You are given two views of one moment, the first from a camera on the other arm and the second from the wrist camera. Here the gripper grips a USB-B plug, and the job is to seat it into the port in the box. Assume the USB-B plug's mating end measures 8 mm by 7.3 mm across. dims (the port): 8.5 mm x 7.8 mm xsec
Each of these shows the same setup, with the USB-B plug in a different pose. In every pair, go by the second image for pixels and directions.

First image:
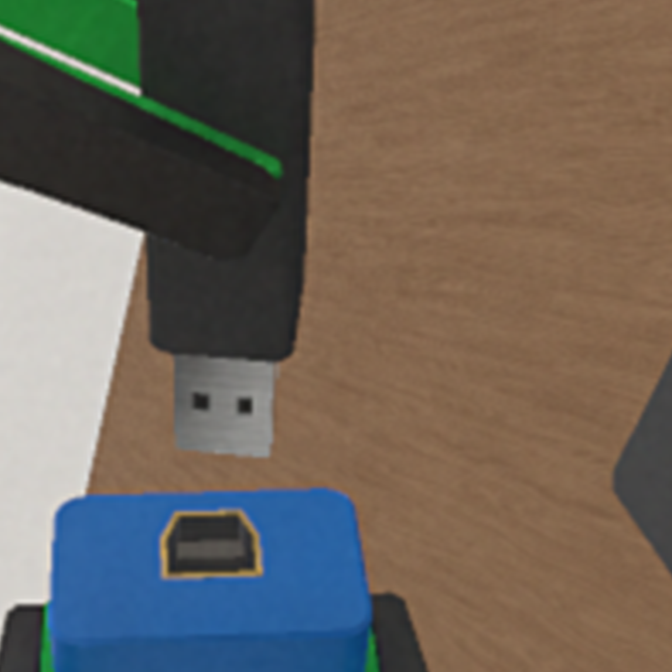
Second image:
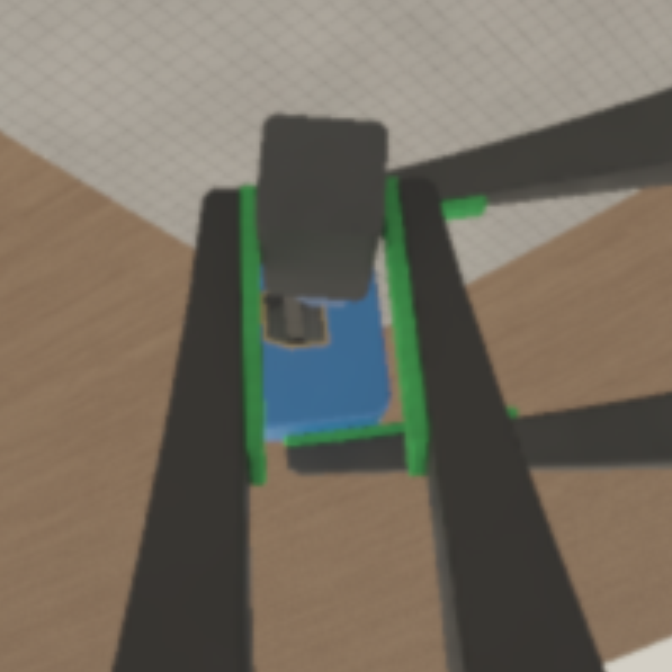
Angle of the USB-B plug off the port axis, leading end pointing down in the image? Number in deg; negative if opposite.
0

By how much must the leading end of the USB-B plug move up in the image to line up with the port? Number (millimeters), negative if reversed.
-1.7

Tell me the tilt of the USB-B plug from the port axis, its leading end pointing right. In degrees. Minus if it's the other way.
0

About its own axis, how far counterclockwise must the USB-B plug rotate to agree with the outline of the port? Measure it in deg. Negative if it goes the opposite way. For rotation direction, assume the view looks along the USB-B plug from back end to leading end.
+11

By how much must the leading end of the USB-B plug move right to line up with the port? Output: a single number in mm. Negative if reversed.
-3.1
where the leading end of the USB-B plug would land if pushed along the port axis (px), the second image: [316, 302]
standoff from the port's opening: 17.8 mm

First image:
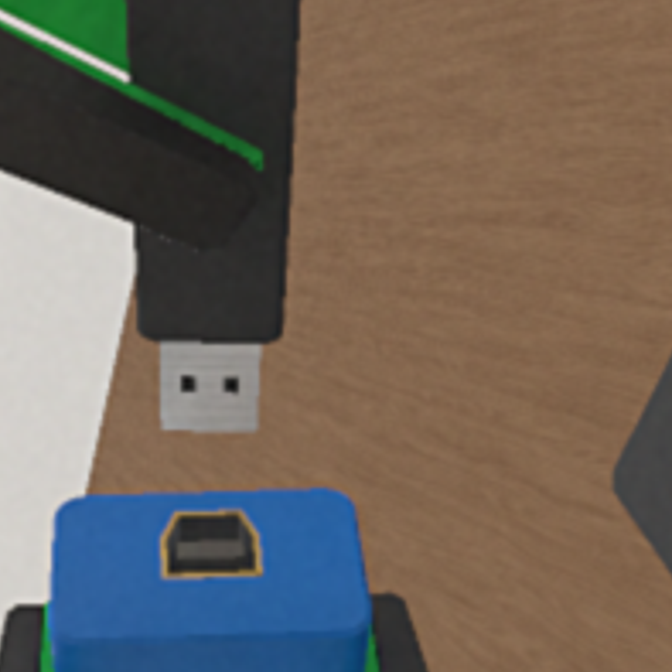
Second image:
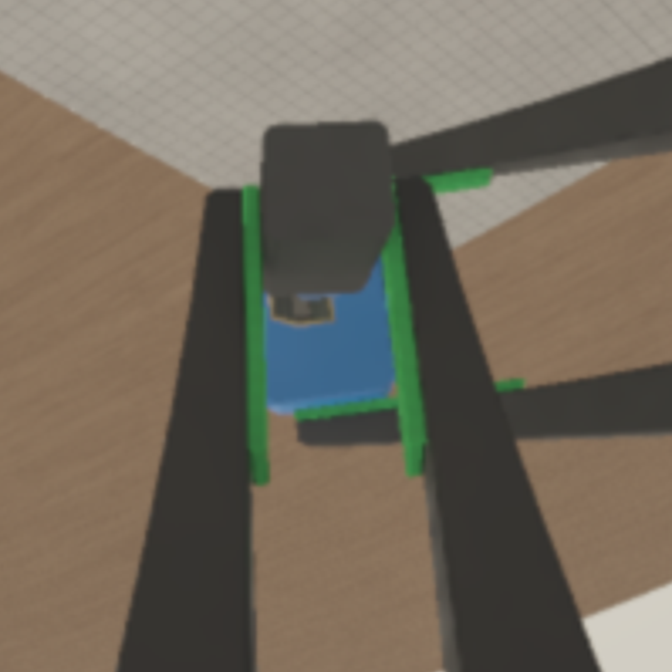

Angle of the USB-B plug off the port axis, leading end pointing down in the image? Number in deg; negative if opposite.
+1

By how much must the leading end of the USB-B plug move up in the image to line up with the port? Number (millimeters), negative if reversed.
-0.1

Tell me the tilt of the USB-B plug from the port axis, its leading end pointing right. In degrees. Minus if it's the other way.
-4

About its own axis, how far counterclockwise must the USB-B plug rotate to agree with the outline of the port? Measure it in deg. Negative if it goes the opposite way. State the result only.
+4

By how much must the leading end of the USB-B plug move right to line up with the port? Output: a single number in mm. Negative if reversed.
-1.7
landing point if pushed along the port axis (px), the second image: [311, 291]
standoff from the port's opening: 19.3 mm
